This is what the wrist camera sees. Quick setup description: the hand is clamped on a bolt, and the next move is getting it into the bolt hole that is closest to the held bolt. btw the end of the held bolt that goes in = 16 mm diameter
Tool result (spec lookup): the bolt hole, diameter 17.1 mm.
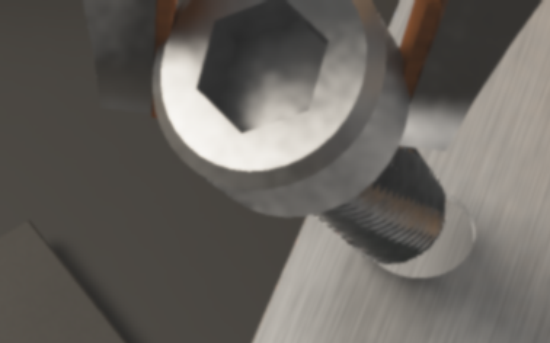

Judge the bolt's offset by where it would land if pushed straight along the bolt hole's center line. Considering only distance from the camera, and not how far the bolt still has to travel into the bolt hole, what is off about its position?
It is too close to the camera
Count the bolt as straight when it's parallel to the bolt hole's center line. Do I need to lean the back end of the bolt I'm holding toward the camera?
No.
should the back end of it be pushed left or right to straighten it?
right
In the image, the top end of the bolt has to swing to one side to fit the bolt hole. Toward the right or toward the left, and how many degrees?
Toward the right, 12.4°
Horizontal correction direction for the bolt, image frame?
right
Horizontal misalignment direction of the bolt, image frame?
left
